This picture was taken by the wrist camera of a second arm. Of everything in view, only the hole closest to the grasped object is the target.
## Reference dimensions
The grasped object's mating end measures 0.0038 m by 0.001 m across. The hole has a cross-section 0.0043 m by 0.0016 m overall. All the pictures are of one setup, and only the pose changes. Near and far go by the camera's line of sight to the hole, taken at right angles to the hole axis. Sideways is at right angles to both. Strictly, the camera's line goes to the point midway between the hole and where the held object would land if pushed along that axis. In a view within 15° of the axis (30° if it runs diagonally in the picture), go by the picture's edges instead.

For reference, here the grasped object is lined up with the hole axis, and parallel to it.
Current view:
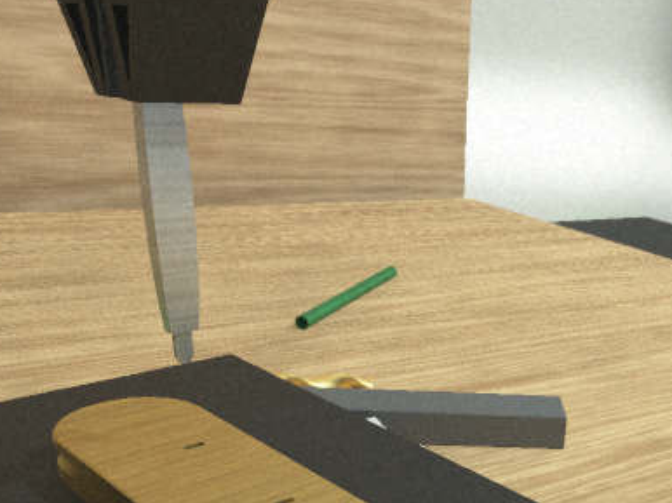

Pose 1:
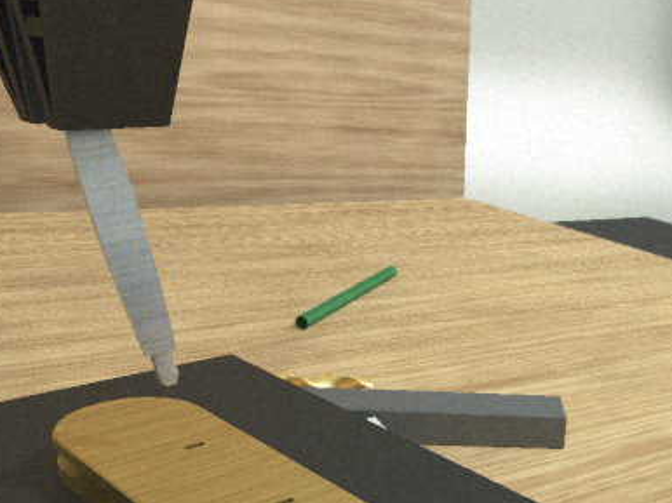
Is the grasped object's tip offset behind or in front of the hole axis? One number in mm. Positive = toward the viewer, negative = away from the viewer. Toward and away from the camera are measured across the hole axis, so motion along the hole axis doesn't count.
1.0
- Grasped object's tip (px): [171, 384]
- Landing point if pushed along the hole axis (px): [178, 449]

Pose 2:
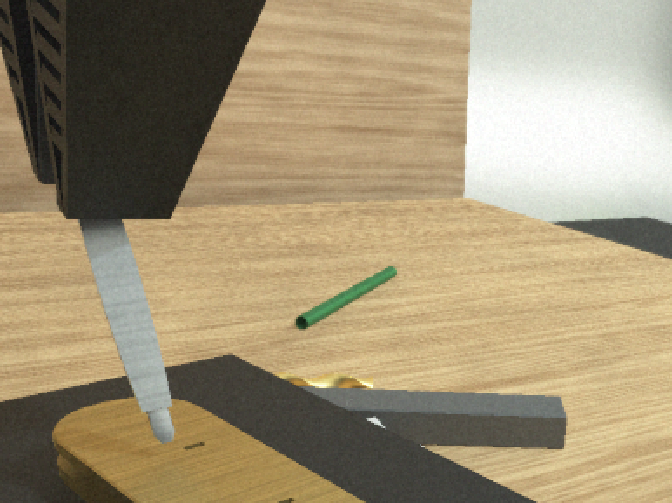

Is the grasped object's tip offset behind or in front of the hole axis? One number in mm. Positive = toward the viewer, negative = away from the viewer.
3.6
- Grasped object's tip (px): [167, 442]
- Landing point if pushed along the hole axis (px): [168, 456]

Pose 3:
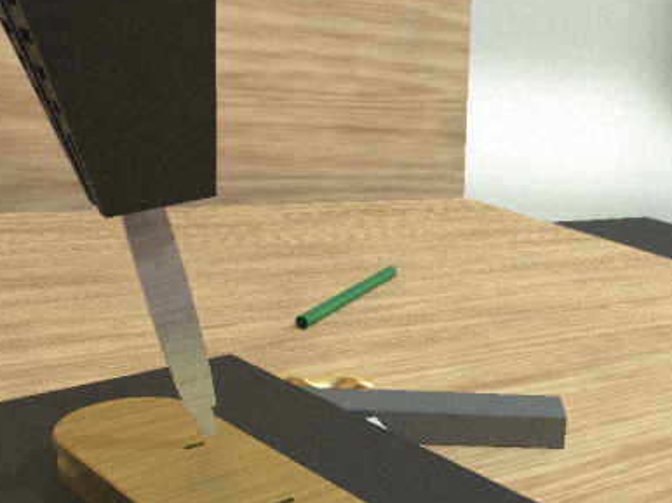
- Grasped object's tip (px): [209, 435]
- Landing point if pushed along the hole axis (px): [210, 446]
